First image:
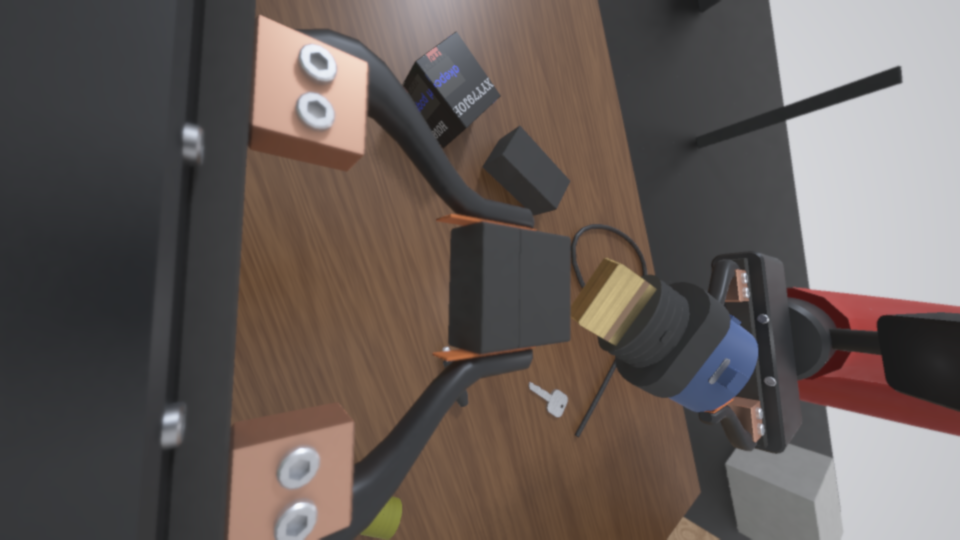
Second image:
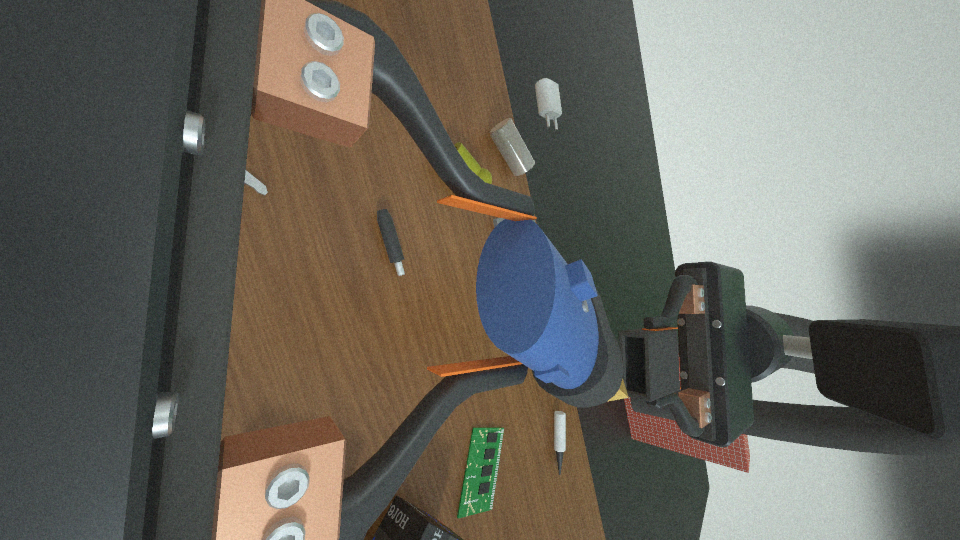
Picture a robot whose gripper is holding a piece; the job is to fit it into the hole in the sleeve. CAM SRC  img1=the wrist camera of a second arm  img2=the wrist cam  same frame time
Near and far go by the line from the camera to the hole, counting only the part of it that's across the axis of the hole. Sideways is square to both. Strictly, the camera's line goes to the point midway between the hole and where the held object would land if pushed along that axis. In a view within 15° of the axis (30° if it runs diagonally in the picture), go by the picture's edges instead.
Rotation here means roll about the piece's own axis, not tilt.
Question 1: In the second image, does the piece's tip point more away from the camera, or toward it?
away
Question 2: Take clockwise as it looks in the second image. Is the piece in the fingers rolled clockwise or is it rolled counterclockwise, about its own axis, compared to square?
counterclockwise
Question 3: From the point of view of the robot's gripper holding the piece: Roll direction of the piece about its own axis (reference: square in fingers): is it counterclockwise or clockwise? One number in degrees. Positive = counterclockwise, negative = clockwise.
26
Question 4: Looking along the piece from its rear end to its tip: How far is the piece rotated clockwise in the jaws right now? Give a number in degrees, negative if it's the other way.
-26
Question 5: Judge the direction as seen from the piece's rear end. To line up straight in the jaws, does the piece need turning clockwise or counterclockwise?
clockwise
